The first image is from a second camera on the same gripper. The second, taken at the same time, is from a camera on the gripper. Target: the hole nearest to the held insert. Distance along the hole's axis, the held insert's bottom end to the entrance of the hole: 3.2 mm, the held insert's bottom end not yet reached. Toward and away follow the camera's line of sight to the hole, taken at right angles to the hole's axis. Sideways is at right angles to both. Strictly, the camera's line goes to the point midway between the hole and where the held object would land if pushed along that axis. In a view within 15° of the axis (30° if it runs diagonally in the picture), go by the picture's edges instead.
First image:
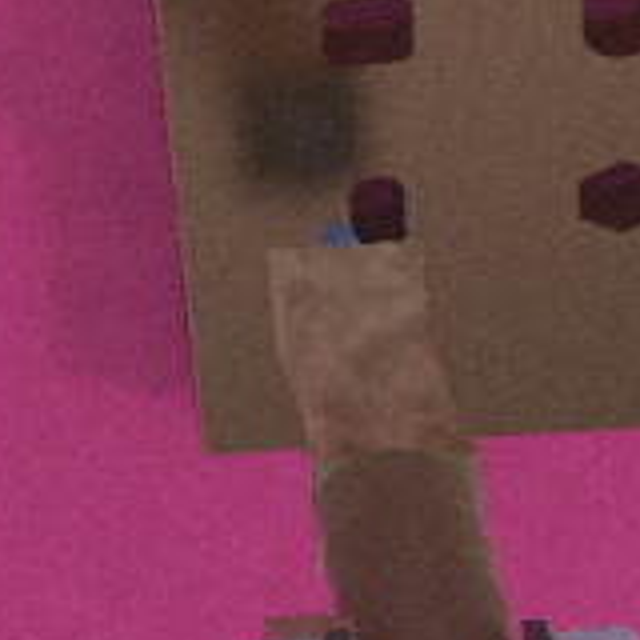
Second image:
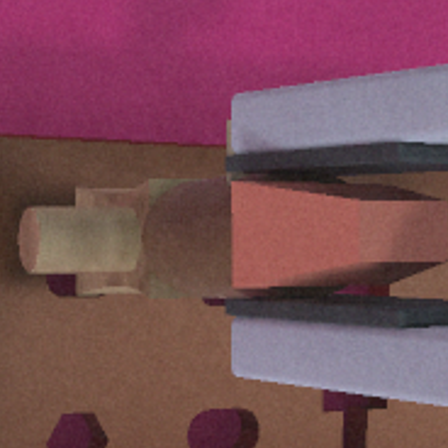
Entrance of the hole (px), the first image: [378, 216]
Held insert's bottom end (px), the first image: [334, 239]
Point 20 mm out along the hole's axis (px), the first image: [448, 443]
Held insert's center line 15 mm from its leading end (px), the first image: [375, 419]
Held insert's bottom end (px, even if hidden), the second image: [106, 241]
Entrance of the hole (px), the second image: [80, 277]
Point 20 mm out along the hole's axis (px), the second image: [175, 286]
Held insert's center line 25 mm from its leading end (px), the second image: [222, 237]
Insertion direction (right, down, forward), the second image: [-0.50, -0.01, 0.86]
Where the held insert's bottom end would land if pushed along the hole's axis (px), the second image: [92, 241]
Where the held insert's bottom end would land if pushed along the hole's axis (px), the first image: [325, 206]

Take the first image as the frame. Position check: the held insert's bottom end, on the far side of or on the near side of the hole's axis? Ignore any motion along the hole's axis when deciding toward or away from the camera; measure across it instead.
Near side

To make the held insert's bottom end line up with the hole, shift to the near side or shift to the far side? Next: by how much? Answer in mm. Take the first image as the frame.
1.8 mm to the far side

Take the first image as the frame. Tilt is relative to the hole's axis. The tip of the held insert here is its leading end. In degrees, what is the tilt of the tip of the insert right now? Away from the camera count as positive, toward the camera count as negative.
-3°

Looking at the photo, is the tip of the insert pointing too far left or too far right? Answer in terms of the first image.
It's pointing too far right.

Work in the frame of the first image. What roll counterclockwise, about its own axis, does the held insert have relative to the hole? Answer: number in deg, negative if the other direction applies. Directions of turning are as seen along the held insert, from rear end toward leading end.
1

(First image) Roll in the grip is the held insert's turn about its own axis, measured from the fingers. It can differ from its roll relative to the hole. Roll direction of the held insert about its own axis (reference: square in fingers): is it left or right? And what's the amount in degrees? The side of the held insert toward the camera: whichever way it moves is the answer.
0 degrees

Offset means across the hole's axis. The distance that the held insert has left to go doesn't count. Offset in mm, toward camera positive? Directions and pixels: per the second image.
-1.0 mm

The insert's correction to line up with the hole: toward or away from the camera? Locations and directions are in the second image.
Toward
